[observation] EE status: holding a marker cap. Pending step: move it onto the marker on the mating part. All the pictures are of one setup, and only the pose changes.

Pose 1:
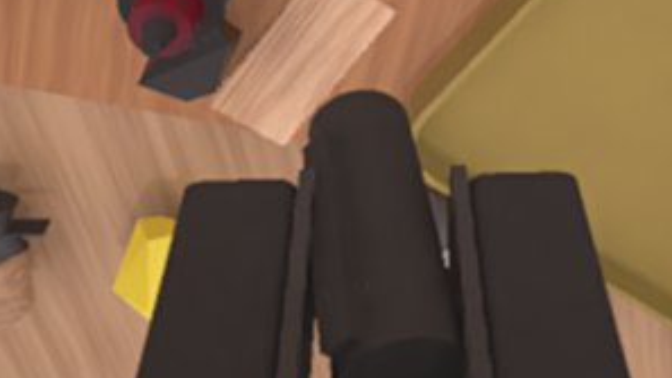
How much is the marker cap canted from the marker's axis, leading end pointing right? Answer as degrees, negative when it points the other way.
-8
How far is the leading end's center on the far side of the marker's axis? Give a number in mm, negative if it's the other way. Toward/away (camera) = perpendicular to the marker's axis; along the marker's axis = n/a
0.3
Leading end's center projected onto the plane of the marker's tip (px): [360, 89]

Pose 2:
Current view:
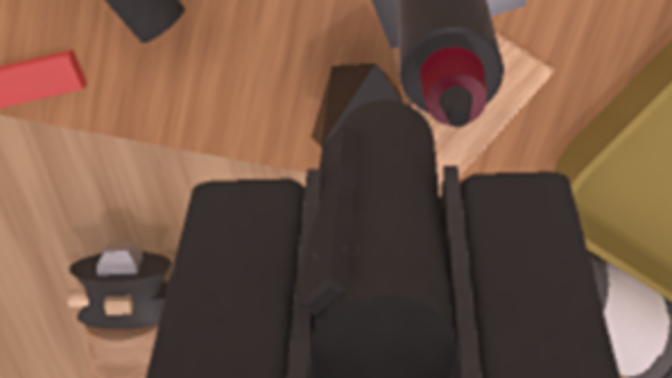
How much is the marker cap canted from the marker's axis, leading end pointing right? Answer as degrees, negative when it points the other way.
0
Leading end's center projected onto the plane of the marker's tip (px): [384, 121]

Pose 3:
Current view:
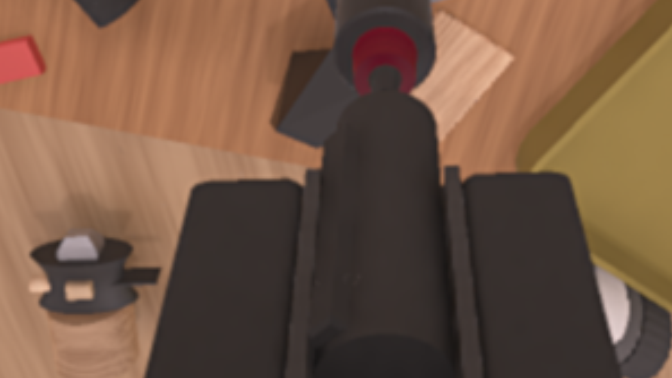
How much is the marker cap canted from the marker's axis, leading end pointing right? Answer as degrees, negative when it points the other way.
1
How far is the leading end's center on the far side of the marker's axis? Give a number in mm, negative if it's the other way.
0.5
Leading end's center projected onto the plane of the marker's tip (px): [386, 100]

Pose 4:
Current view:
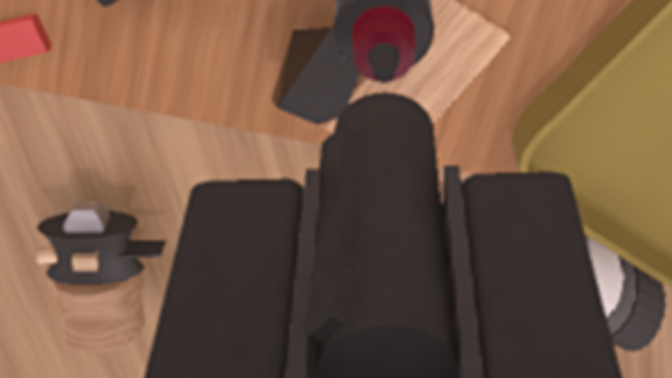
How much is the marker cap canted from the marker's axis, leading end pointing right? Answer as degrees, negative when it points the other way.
0
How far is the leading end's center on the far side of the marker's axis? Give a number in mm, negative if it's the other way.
2.0
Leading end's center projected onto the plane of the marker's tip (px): [383, 85]

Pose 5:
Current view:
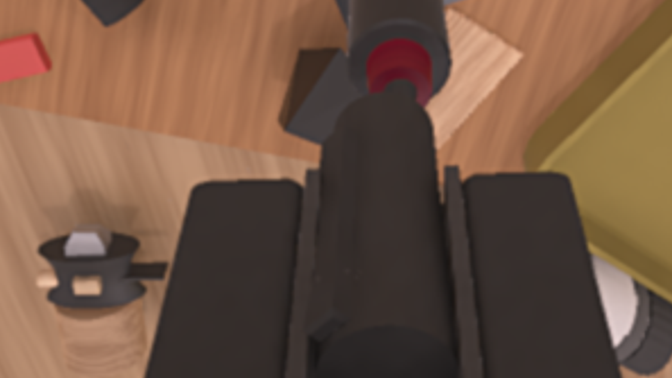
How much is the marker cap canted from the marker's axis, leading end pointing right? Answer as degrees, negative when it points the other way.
0
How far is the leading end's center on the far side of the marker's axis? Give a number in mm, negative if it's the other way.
0.0
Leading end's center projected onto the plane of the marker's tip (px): [383, 113]

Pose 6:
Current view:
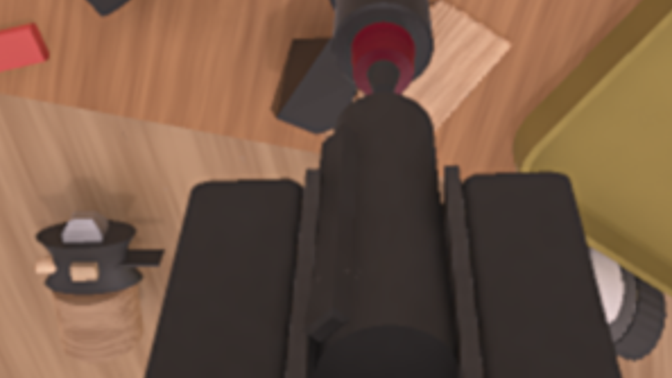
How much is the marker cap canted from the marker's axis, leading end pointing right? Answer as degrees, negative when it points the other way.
0
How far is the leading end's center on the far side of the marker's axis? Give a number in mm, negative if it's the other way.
0.0
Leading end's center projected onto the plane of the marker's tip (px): [383, 92]
